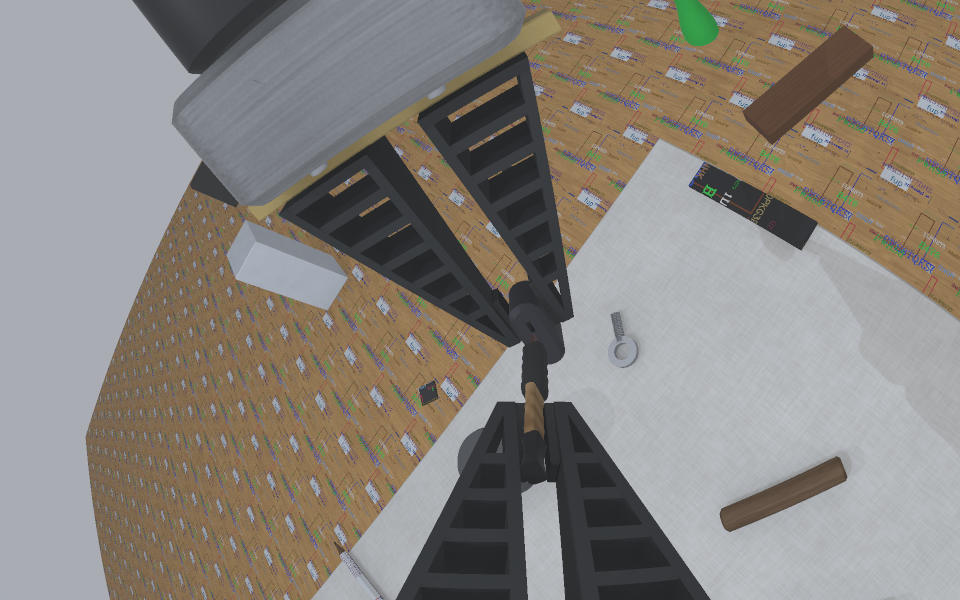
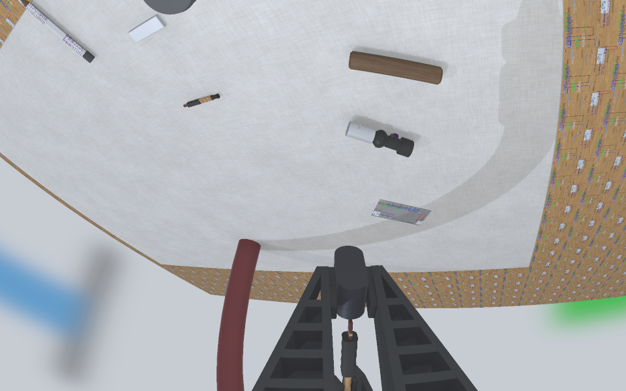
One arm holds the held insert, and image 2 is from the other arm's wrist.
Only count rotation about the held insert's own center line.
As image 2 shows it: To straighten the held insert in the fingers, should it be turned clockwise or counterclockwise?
Counterclockwise
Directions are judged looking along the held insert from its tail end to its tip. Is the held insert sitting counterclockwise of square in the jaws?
Yes
